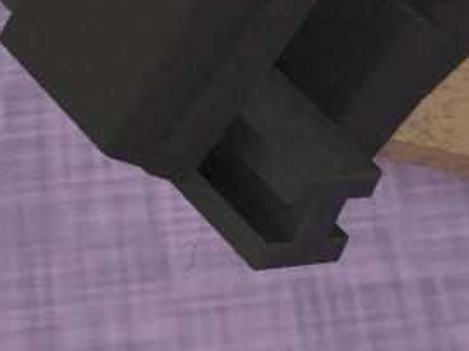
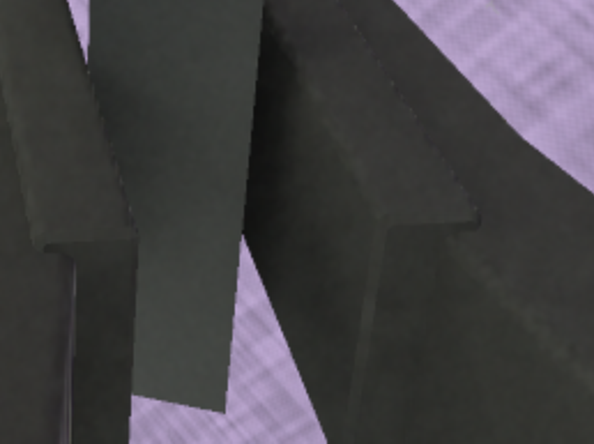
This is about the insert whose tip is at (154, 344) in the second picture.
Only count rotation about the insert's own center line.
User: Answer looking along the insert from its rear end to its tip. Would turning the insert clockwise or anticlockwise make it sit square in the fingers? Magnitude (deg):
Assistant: anticlockwise, 16.7 degrees
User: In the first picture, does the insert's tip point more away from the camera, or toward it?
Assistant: toward
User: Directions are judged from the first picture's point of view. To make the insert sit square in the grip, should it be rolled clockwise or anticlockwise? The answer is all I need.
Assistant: clockwise
